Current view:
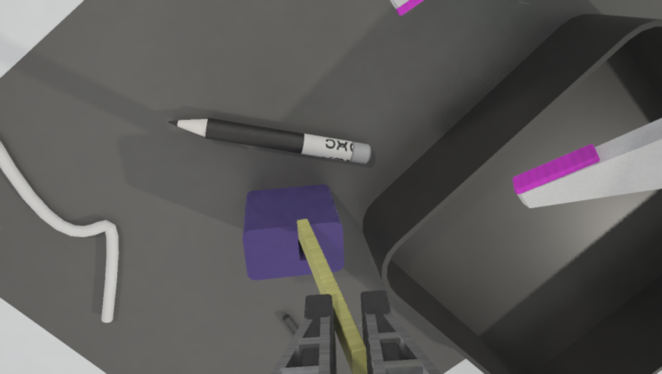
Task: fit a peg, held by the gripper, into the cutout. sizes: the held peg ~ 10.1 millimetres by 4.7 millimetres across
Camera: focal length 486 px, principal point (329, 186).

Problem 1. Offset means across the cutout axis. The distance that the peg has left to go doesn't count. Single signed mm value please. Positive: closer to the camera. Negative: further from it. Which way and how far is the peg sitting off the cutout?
12.3
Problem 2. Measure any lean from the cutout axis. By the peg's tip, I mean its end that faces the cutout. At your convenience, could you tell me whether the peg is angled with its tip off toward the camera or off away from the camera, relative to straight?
Toward
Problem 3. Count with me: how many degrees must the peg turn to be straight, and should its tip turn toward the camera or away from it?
4 degrees, away from the camera.
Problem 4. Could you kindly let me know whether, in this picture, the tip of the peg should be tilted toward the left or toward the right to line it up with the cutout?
The tip should be tilted toward the right.
